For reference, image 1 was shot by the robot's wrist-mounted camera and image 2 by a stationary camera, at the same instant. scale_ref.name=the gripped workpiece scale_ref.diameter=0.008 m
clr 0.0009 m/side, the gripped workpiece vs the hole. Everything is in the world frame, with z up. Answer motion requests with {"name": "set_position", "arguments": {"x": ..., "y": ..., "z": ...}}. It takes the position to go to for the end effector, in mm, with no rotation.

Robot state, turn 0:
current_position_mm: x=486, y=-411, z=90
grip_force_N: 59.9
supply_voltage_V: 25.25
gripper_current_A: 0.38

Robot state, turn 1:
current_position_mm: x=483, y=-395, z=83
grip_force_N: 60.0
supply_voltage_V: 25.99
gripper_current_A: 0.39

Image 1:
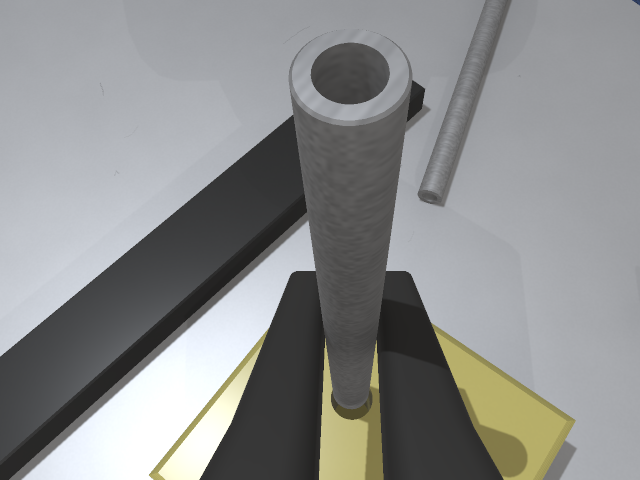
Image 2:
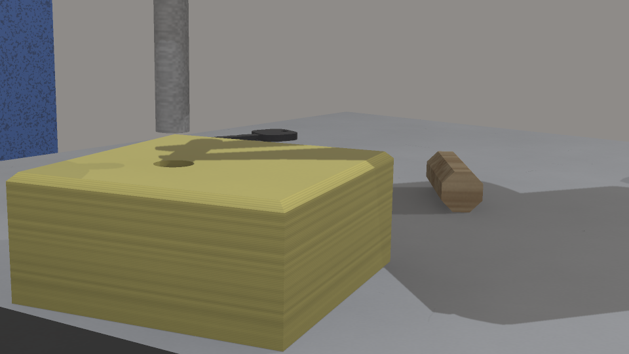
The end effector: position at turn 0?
x=486, y=-411, z=90
